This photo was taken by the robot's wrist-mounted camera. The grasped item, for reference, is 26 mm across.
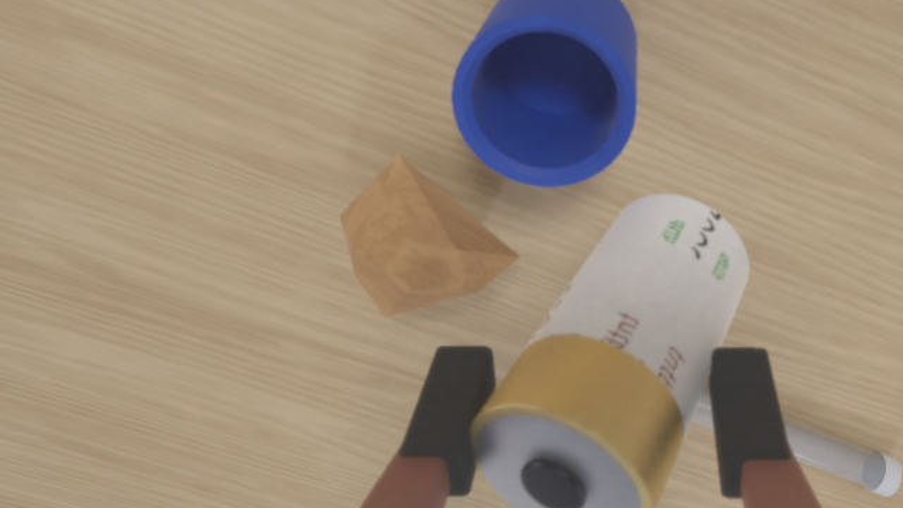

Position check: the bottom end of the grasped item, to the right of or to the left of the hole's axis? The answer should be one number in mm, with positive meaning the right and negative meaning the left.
25.8

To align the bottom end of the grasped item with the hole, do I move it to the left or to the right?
Left

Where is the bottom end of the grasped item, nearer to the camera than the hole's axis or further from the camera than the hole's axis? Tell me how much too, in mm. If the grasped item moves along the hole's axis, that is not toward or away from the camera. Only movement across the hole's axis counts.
Further, 22.3 mm

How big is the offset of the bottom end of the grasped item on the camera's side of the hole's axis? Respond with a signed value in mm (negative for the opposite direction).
-22.3

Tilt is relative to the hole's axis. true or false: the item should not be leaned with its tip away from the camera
false

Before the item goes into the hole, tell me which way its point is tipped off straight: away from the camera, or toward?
Toward

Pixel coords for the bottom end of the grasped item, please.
x=678, y=254

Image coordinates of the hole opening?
x=544, y=105

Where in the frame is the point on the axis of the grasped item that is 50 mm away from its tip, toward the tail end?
x=555, y=482

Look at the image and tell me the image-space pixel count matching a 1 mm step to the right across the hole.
5.6

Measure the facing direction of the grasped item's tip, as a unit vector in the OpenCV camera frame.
[0.36, -0.50, 0.79]

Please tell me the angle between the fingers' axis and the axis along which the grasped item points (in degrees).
21°

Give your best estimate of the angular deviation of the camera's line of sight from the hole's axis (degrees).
23°

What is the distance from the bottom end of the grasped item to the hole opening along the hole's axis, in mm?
10.9 mm

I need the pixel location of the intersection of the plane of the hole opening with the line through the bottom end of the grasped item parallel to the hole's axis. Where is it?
x=676, y=223
